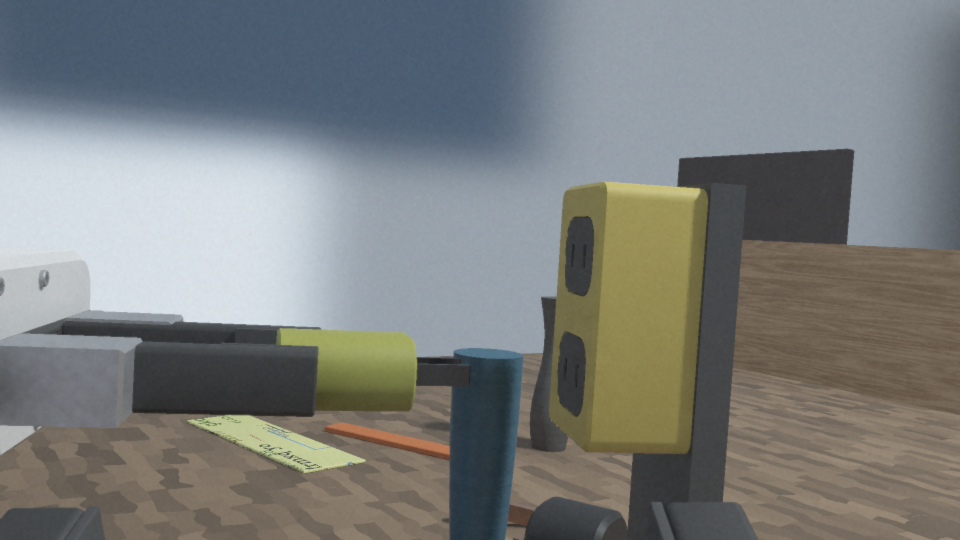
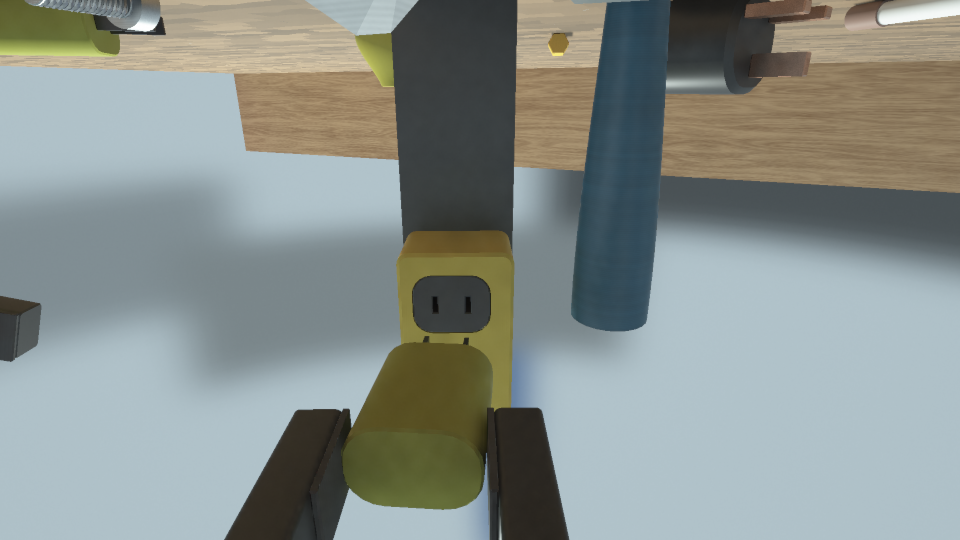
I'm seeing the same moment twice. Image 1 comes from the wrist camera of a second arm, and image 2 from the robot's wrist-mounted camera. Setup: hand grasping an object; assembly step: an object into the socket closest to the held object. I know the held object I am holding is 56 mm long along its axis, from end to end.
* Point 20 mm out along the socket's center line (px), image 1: (507, 370)
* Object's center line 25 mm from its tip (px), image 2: (434, 389)
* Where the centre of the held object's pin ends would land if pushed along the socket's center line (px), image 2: (451, 302)
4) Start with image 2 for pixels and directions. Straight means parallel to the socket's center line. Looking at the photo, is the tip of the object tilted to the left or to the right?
To the right.
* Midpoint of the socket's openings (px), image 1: (570, 372)
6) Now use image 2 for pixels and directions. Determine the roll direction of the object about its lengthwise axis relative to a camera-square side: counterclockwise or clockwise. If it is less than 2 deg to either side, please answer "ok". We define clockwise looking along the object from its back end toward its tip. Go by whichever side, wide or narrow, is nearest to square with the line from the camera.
Counterclockwise
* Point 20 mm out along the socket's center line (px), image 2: (449, 328)
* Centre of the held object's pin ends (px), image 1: (464, 371)
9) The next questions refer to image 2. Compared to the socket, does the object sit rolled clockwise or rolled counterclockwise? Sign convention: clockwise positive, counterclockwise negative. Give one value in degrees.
0.0
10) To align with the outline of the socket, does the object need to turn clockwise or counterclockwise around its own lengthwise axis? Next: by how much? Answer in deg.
0.0 deg
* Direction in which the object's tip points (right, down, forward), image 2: [0.08, -0.34, 0.94]
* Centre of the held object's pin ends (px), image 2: (447, 345)
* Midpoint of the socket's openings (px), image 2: (451, 304)
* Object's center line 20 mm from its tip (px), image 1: (399, 370)
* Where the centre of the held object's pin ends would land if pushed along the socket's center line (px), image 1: (570, 375)
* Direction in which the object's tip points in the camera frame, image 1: [0.97, 0.05, 0.26]
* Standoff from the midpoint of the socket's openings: 33 mm
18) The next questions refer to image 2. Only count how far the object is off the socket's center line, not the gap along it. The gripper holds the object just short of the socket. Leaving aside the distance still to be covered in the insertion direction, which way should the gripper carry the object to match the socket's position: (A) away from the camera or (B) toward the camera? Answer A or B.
A
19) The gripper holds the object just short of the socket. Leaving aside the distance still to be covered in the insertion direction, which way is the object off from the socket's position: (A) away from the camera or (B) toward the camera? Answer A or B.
B
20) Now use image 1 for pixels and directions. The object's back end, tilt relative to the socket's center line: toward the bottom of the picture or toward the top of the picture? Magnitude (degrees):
0.7 deg down
